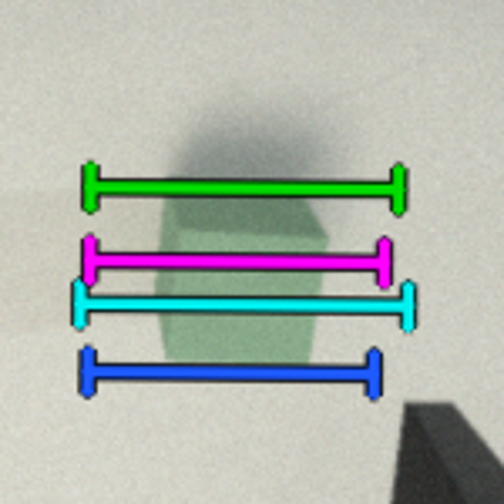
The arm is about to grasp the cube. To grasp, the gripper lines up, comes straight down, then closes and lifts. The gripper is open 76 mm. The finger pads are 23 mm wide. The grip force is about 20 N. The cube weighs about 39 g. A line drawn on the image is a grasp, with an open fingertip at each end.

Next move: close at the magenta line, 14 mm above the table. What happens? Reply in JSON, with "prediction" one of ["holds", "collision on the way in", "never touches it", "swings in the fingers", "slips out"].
{"prediction": "holds"}
